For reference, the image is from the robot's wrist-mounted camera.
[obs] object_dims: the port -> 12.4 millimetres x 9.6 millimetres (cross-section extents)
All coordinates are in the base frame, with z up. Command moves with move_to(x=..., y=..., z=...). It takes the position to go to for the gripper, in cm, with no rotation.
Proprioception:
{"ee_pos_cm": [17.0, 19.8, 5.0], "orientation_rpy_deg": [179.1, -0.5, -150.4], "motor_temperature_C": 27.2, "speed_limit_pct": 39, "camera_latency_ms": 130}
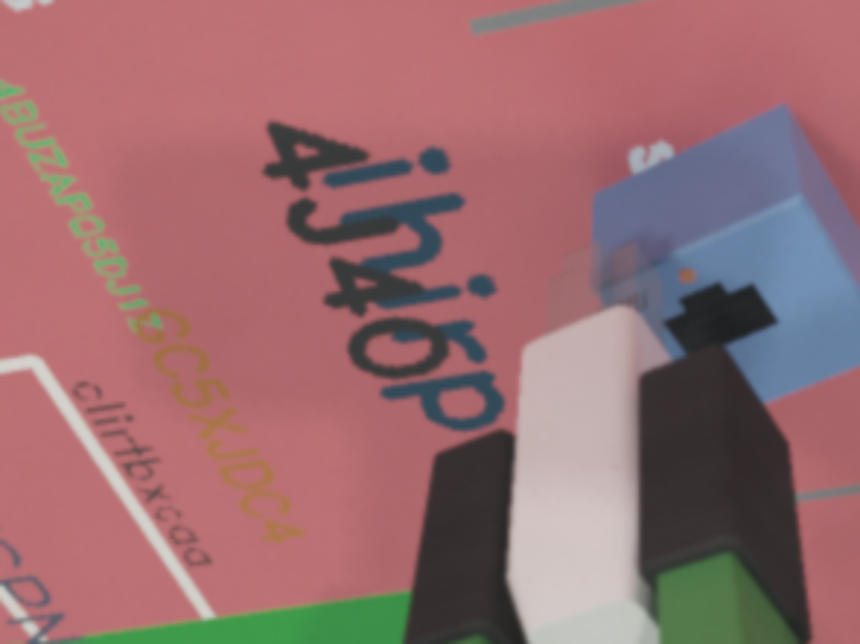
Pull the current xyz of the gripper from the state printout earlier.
[17.0, 19.8, 5.0]
